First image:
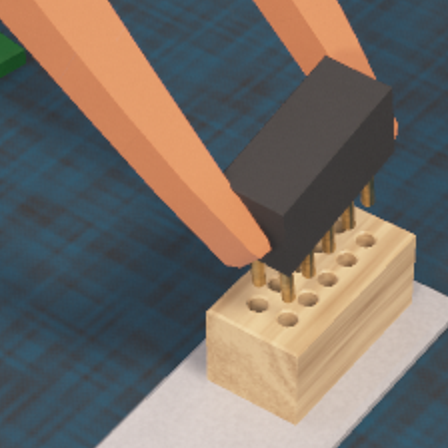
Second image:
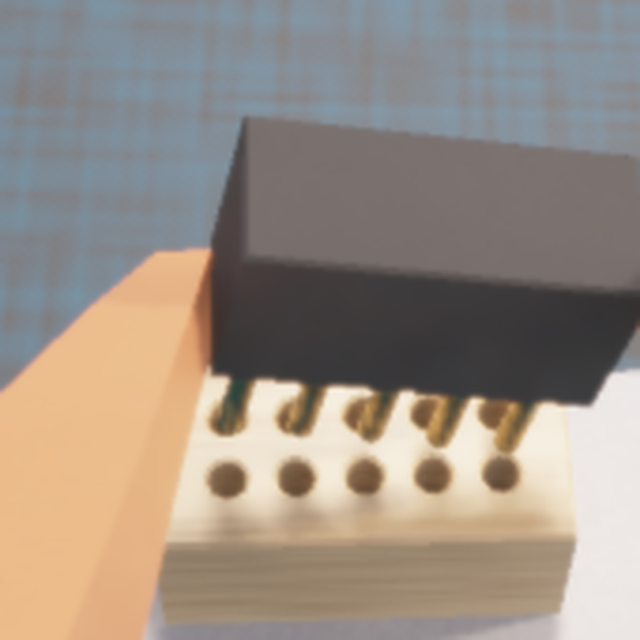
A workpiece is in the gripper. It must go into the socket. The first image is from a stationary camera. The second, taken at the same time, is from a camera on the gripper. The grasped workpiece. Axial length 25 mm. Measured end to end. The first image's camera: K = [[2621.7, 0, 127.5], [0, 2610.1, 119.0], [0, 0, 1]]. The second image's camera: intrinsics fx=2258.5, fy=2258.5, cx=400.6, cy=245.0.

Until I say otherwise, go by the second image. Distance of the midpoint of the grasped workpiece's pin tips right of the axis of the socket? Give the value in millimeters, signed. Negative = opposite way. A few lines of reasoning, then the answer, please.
Lower end at [369, 400], socket at [363, 444]
Gap along the axis ≈ 6.4 mm
Pushed straight in, it lands at [367, 441]
Its miss has a component of 4.3 px right
Scale that way ≈ 13.35 px/mm
Offset = 4.3 / 13.35 = 0.3 mm
Answer: 0.3
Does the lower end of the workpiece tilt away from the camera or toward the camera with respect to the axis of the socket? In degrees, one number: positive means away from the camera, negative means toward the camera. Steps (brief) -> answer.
If it were straight, the workpiece would be seen about 28° from end-on
It's seen about 32° from end-on
Its top leans 32 - 28 = 4° away from the camera, so its lower end points toward the camera
Answer: -4
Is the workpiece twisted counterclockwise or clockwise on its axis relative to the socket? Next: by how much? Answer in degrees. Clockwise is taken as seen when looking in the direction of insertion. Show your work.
Across its lower end, its midline runs from [217, 388] to [516, 412]
Matched to the socket, that would run from [217, 390] to [516, 411]
So it's rolled about 1° clockwise
Answer: Clockwise, 1 deg
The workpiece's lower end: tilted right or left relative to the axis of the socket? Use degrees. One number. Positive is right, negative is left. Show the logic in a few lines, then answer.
Lower end at [369, 400]
20 mm back along its center line: [431, 248]
If it were straight, that would be at [374, 256]
The difference has a component of 57.1 px right
At about 15.34 px/mm, that's 57.1 / 15.34 = 3.7 mm
Its top leans asin(3.7 / 20) = 11° that way, so its lower end points left
Answer: -11
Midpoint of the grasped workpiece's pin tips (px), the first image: [314, 241]
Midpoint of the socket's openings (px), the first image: [312, 271]
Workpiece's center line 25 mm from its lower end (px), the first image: [304, 133]
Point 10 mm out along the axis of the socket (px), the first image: [314, 221]
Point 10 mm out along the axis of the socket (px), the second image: [365, 381]
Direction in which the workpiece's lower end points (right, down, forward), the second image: [-0.22, 0.55, 0.81]
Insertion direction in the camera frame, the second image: [-0.03, 0.53, 0.85]
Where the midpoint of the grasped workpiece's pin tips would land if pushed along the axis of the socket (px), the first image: [313, 273]
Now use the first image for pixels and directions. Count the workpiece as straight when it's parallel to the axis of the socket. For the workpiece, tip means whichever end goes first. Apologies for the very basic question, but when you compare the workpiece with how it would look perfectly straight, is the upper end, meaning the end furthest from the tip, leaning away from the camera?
No
